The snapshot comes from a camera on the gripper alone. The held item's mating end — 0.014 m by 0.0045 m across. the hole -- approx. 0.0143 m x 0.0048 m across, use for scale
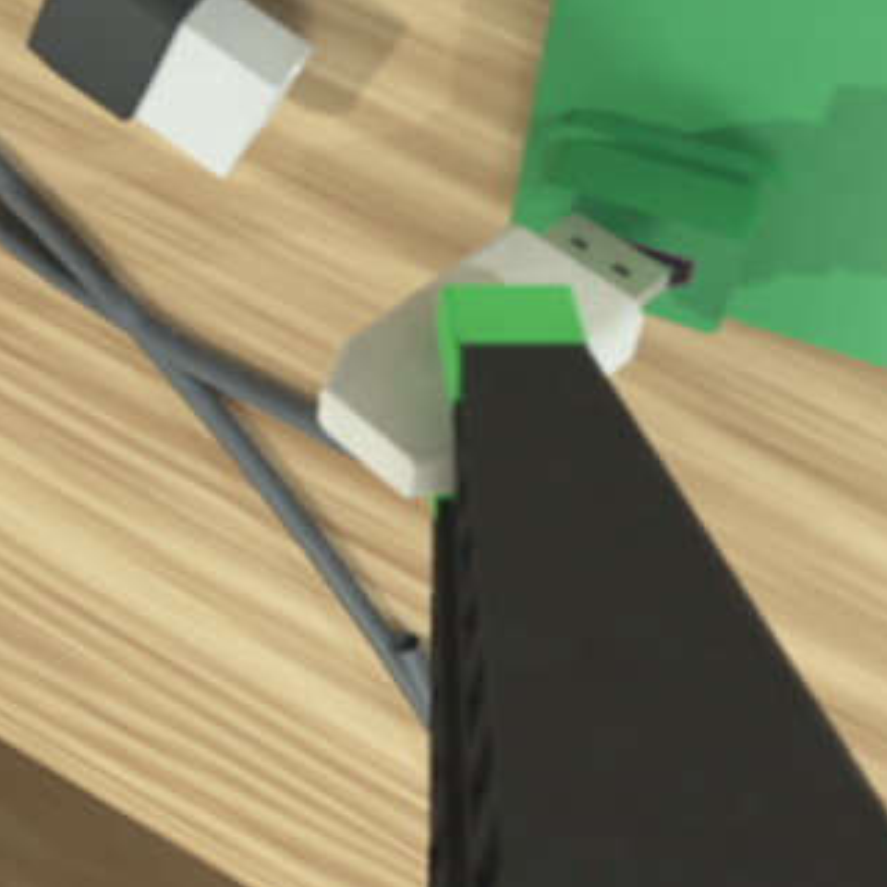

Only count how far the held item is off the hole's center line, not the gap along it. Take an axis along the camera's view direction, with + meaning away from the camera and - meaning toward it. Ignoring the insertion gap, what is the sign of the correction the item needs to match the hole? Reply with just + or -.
+

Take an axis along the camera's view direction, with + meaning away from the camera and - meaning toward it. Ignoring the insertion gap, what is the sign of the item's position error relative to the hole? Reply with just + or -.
-

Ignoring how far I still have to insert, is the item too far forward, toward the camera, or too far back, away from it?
It's too far forward.

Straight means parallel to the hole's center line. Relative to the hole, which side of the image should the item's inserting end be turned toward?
Left

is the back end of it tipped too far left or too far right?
left

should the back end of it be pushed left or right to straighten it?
right

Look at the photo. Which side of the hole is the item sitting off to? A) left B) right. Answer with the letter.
A

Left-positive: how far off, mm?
1.3 mm

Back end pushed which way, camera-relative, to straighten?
Toward the camera.

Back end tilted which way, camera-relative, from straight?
Away from the camera.
